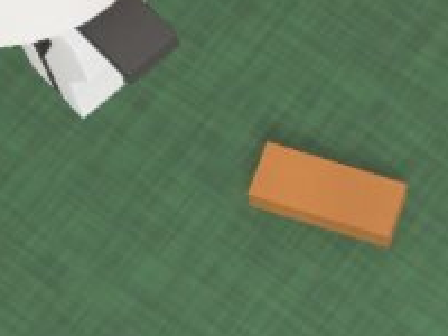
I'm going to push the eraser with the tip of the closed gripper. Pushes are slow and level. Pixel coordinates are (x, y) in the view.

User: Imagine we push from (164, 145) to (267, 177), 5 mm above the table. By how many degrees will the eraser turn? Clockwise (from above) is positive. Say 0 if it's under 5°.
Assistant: 0
